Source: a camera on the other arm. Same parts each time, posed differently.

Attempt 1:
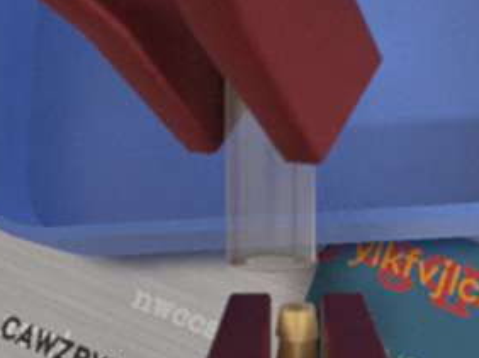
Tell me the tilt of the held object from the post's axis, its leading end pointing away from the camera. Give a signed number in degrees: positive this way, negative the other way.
0
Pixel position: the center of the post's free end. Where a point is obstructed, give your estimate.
(296, 306)

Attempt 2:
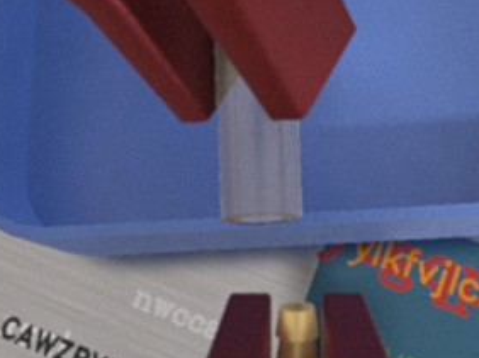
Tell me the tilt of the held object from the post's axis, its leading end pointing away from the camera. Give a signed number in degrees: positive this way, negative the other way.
-3
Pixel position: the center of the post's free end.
(296, 306)

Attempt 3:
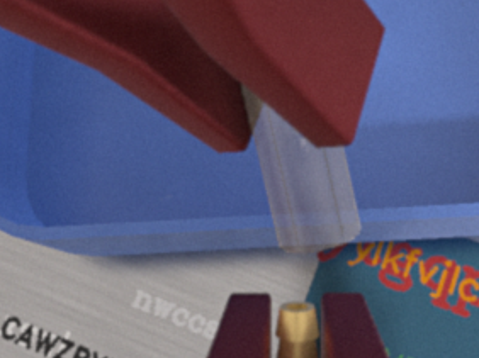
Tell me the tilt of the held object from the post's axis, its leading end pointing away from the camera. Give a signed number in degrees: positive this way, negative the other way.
6
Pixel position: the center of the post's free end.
(296, 306)

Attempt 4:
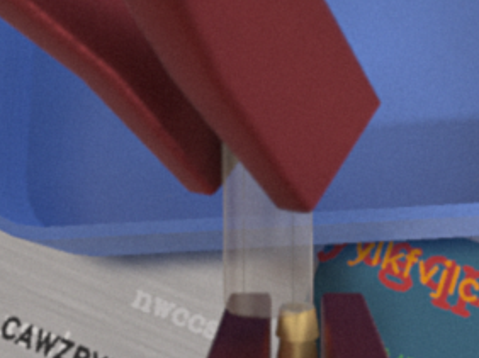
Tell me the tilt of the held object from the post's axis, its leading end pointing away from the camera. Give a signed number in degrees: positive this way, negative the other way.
0
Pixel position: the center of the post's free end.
(296, 306)

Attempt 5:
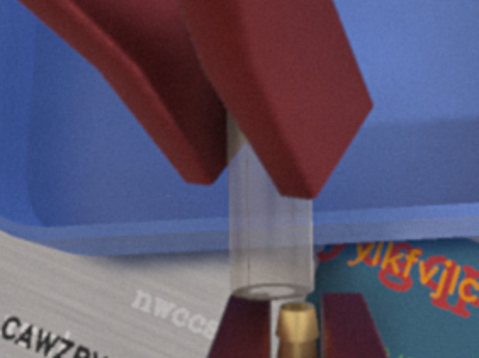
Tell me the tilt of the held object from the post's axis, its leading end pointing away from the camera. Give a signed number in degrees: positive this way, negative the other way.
-4
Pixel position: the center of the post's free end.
(296, 306)

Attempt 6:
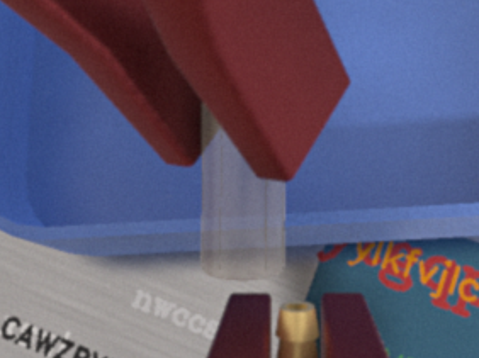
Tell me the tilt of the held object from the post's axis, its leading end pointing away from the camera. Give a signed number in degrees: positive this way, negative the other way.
1
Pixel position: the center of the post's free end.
(296, 306)

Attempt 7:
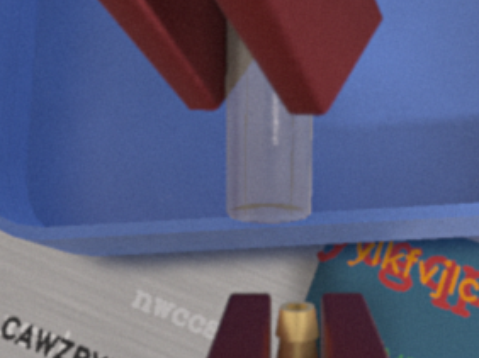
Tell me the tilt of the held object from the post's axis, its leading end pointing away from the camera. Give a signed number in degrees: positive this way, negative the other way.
4
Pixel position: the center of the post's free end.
(296, 306)

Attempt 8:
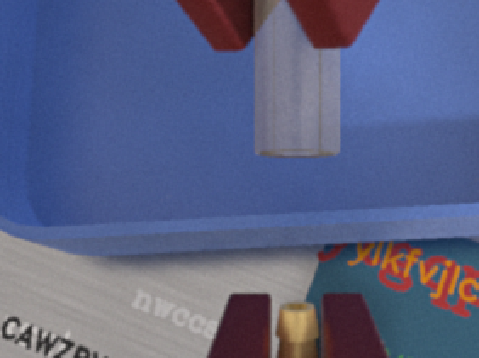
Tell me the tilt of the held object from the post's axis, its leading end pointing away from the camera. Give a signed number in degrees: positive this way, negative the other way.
0
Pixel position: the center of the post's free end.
(296, 306)
